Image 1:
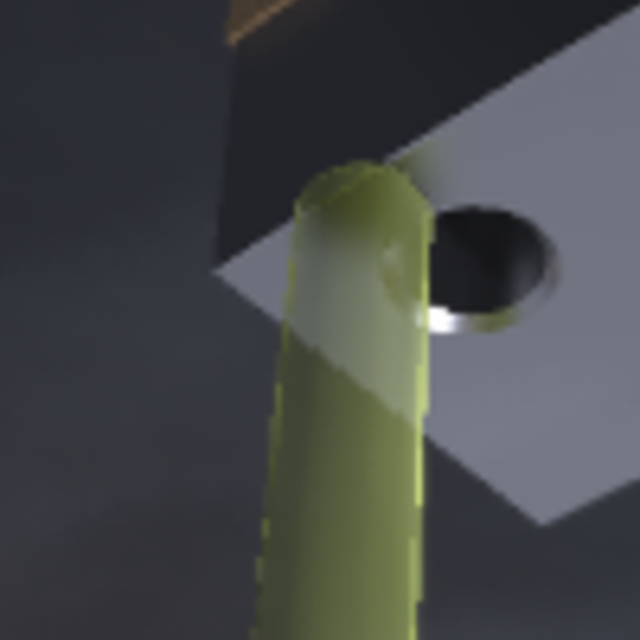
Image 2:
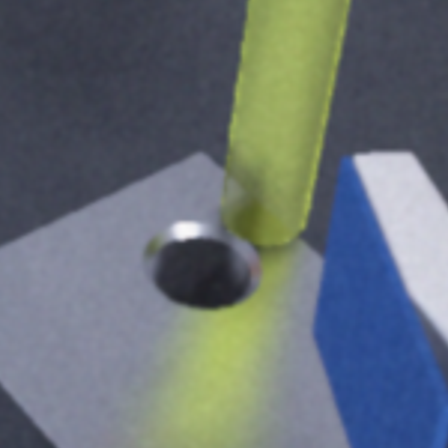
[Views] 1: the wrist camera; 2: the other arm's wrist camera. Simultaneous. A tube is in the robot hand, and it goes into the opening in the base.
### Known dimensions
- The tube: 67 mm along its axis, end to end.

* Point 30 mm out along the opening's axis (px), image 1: [480, 556]
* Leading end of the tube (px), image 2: [262, 219]
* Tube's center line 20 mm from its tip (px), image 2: [282, 96]
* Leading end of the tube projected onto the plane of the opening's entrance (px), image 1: [363, 205]
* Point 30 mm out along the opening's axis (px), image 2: [237, 81]
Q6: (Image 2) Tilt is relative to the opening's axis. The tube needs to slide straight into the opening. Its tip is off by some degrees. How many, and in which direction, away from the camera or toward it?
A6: 1.6 degrees, toward the camera.
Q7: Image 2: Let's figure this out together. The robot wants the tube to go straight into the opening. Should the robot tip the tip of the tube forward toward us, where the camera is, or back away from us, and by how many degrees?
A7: Back away from us, 1.6 degrees.
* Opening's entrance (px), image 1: [471, 272]
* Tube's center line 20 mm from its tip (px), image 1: [350, 396]
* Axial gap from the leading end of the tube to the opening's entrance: 0.4 mm
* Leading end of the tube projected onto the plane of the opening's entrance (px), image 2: [261, 221]
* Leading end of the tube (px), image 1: [363, 208]
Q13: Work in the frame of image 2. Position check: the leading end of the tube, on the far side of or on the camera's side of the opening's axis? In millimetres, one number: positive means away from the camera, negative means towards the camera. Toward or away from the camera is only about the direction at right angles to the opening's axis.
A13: 9.9
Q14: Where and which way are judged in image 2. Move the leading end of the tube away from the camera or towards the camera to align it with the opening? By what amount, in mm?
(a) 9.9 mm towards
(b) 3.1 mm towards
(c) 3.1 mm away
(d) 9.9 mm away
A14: a
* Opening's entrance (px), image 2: [201, 265]
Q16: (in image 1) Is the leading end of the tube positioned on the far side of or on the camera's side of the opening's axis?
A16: Camera's side
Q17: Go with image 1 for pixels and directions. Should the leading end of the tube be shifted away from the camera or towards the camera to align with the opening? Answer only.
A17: Away
